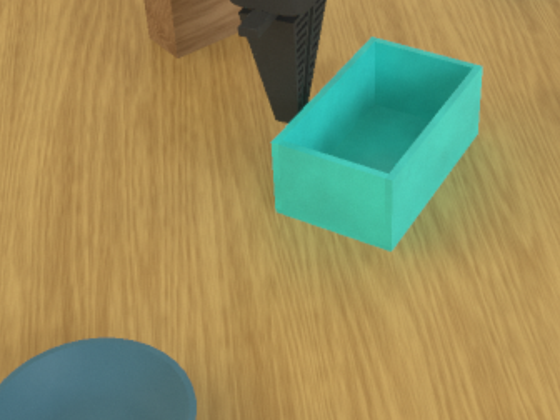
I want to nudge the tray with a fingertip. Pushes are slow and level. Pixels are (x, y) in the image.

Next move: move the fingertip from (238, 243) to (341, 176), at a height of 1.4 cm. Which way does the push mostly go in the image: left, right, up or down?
right

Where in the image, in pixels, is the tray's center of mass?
(380, 145)

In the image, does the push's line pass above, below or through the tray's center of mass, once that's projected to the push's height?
Through it

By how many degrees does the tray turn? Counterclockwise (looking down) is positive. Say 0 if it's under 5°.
0
